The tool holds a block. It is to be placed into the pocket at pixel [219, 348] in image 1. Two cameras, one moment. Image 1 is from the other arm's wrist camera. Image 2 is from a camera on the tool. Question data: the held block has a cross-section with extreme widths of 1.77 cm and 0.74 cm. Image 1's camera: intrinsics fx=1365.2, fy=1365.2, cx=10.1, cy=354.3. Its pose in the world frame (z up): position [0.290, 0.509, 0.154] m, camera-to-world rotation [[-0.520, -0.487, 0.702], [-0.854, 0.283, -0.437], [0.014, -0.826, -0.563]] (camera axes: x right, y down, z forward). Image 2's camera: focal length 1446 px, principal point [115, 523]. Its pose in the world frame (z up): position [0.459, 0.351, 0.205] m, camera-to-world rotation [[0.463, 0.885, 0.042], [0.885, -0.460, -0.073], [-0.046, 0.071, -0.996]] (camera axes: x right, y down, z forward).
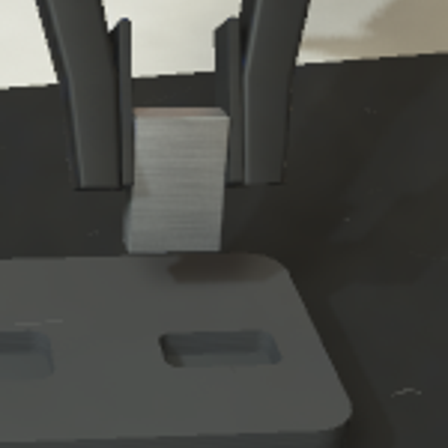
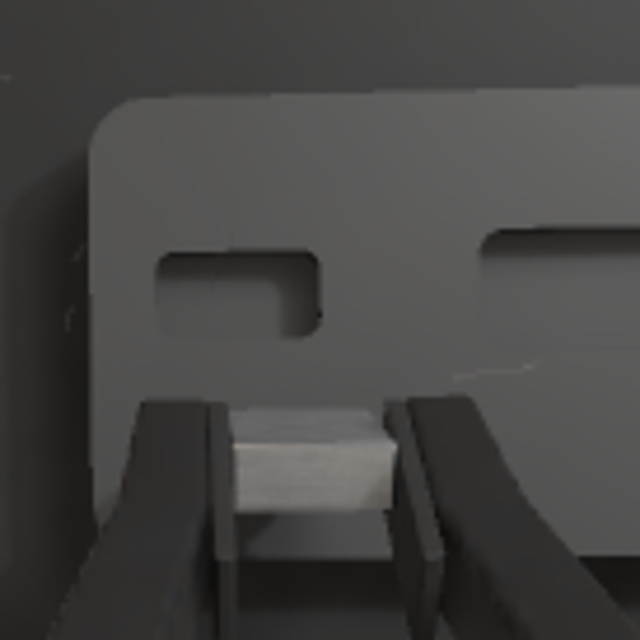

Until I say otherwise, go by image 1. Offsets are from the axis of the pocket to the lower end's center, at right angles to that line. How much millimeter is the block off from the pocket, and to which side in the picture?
11.0 mm to the left
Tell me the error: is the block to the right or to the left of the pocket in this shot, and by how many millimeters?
To the left, 11.0 millimeters
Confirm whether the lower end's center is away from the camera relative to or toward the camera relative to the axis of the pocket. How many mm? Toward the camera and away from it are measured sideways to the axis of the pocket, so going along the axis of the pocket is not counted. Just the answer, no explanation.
away, 16.6 mm
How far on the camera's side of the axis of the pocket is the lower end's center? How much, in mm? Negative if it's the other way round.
-16.6
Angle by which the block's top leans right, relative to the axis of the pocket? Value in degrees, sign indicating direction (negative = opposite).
-2
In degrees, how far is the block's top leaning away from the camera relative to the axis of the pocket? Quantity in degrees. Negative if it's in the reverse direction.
8
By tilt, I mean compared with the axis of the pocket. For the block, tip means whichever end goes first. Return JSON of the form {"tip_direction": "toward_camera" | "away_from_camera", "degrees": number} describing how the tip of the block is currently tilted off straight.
{"tip_direction": "toward_camera", "degrees": 8}
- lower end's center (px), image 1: [171, 246]
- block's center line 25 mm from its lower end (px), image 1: [179, 119]
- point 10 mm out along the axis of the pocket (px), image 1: [225, 302]
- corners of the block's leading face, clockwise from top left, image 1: [125, 241], [210, 239], [217, 251], [130, 253]
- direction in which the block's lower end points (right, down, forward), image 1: [-0.01, 0.90, 0.43]
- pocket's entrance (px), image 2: [237, 294]
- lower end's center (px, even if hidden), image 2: [296, 438]
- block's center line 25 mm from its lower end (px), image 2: [313, 475]
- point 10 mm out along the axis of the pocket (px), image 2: [241, 287]
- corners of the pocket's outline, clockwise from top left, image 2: [154, 252], [321, 249], [321, 337], [155, 339]
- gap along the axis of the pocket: 11.1 mm
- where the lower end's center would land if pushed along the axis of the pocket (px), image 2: [289, 437]
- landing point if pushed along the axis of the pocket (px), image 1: [166, 296]
